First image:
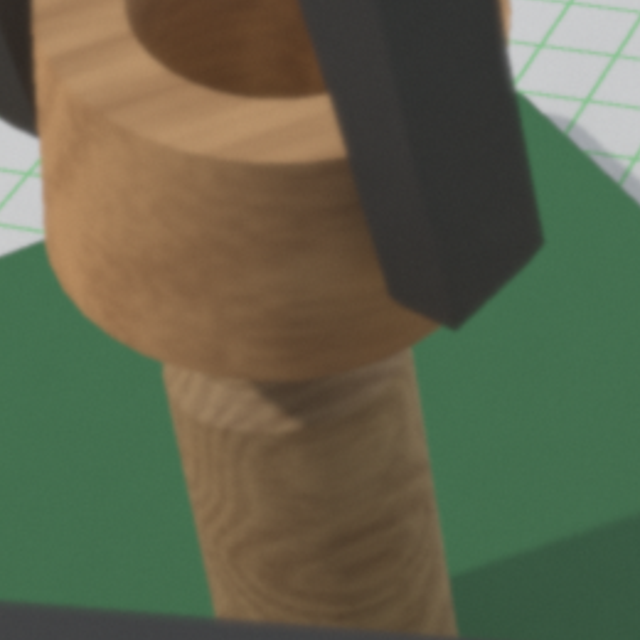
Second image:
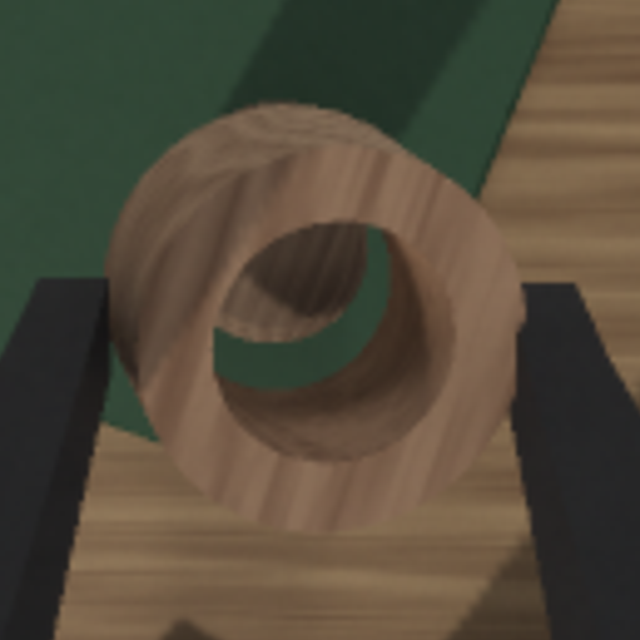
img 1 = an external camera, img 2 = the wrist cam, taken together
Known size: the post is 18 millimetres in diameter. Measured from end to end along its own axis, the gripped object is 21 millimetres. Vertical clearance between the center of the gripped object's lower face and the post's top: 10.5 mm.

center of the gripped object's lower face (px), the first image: (271, 220)
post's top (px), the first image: (282, 331)
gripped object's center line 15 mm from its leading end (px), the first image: (273, 62)
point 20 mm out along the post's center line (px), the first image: (239, 105)
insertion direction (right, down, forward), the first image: [0.06, 0.81, 0.58]
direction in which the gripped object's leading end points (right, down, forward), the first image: [-0.12, 0.72, 0.68]
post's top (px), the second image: (271, 255)
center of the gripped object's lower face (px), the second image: (281, 282)
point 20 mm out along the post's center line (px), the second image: (267, 309)
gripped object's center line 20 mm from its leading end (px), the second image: (333, 341)
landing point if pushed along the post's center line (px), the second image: (283, 255)
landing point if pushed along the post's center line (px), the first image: (293, 336)

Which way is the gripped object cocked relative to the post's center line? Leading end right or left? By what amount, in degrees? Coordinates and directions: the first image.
left, 8°

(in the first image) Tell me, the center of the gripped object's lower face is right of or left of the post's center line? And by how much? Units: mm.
right, 1 mm

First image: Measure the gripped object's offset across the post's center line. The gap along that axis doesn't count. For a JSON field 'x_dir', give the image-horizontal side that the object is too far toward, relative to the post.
right

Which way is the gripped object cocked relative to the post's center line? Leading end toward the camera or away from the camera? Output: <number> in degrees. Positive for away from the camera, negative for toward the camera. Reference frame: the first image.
10

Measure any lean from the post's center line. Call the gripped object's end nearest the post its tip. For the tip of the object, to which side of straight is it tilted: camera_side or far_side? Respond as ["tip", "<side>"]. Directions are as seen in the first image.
["tip", "far_side"]

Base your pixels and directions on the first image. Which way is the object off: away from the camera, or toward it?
toward

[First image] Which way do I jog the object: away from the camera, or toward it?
away

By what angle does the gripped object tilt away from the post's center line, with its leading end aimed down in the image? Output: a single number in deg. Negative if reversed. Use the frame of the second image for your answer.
0
